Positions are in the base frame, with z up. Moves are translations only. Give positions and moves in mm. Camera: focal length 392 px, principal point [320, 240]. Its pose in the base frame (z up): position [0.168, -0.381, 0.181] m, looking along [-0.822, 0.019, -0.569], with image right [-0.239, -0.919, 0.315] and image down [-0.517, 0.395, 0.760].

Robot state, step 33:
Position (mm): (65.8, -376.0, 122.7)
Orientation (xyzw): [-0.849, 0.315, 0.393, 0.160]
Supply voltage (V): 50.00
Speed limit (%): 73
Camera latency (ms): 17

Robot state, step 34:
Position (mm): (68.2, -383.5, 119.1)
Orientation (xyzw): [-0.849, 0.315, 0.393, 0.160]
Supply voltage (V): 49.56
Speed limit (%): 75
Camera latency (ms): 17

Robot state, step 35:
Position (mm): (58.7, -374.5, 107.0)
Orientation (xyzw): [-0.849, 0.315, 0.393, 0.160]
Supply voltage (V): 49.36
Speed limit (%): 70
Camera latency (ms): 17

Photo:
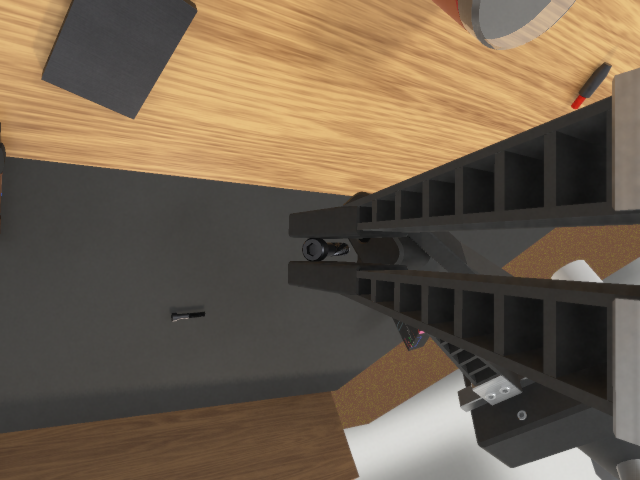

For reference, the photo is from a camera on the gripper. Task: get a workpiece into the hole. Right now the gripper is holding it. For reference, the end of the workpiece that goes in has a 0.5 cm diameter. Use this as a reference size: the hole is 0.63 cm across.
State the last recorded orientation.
[-0.849, 0.315, 0.393, 0.160]
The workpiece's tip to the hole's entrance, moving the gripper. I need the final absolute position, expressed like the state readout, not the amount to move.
(55.5, -384.1, 102.3)
